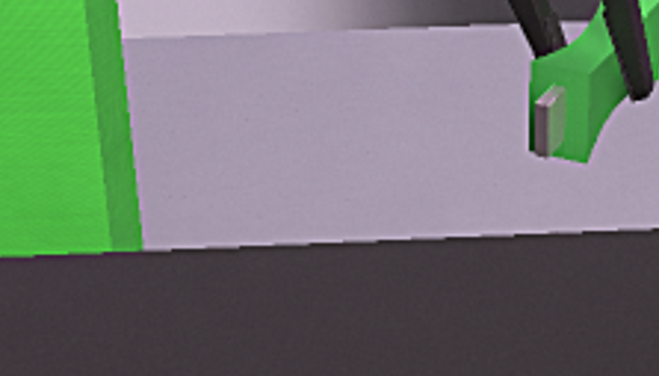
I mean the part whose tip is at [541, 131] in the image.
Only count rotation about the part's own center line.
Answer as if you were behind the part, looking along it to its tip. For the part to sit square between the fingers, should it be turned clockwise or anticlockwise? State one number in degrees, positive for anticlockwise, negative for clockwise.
-21
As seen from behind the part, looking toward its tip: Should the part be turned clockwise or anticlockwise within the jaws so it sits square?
Clockwise
